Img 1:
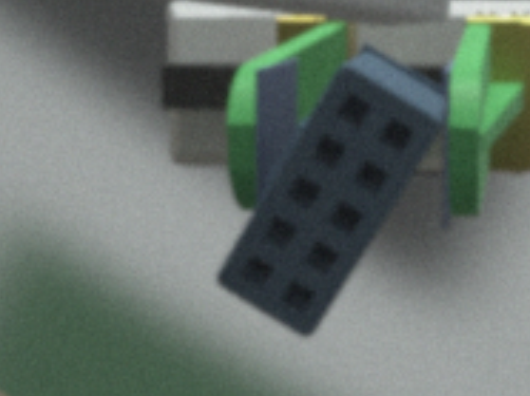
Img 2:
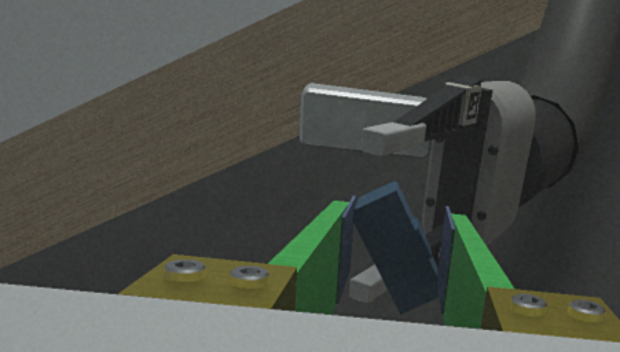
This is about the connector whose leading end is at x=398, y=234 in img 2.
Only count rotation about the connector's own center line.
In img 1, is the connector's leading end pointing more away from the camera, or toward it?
toward

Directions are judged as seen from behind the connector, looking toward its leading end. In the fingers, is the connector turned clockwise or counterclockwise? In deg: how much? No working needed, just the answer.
31° counterclockwise

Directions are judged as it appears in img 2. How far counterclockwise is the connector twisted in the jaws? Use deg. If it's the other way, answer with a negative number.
31
